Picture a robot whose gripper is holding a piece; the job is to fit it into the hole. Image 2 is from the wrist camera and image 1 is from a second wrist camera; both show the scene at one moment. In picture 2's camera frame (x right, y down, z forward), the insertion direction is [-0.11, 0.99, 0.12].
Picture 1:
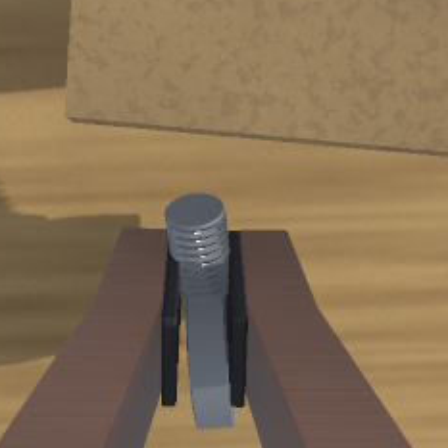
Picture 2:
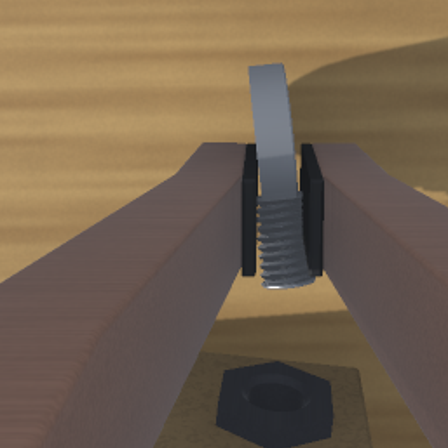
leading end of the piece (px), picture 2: (288,283)
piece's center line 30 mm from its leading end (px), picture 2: (270,114)
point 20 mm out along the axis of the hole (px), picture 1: (195,207)
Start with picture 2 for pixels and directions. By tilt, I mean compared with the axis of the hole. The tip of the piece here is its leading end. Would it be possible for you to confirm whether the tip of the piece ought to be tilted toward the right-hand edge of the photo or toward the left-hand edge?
It ought to be tilted toward the left-hand edge.
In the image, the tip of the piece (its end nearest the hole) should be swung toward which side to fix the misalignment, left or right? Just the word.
left
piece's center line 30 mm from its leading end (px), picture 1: (212,347)
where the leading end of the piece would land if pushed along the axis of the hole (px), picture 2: (276,391)
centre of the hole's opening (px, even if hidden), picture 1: (209,85)
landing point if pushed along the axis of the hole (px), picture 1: (208,85)
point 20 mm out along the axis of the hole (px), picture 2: (288,285)
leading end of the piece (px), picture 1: (194,209)
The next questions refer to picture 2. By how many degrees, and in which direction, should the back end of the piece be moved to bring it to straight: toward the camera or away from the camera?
11°, toward the camera
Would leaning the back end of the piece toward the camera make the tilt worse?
No
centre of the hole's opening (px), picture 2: (276,392)
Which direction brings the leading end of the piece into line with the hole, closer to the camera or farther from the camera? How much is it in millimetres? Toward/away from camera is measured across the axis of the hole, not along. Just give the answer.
0 mm
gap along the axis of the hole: 20 mm
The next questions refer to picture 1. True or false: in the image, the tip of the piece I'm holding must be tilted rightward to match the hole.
True
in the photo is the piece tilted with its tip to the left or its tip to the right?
left
